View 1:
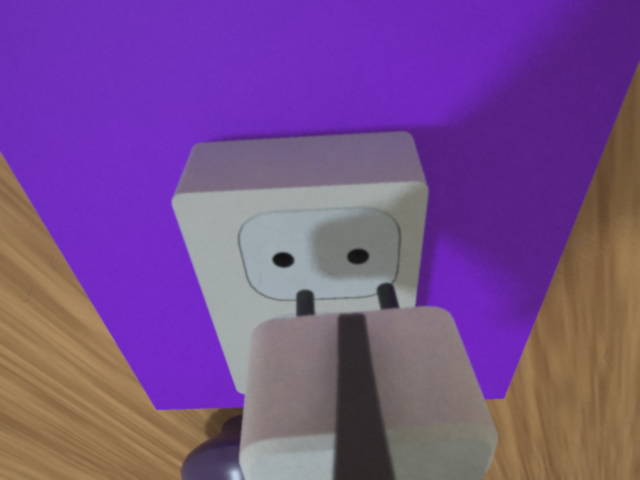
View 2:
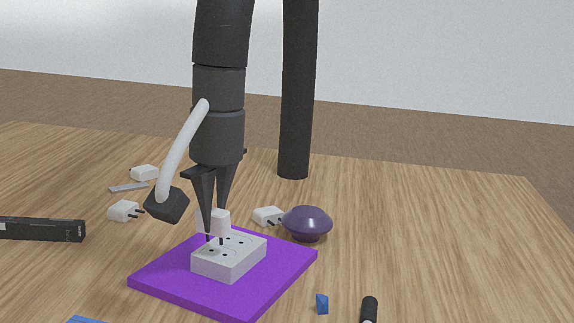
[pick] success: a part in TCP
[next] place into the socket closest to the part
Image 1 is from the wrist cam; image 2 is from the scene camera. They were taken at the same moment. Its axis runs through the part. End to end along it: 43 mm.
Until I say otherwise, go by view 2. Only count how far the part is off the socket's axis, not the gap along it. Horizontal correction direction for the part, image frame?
right
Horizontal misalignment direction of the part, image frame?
left
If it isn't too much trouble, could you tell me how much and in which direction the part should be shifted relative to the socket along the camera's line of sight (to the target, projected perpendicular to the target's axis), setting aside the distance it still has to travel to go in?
3.5 mm toward the camera
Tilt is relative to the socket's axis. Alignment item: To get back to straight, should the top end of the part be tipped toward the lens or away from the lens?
The top end should be tipped 3° away from the lens.
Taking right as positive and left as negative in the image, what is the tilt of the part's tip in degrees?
6°
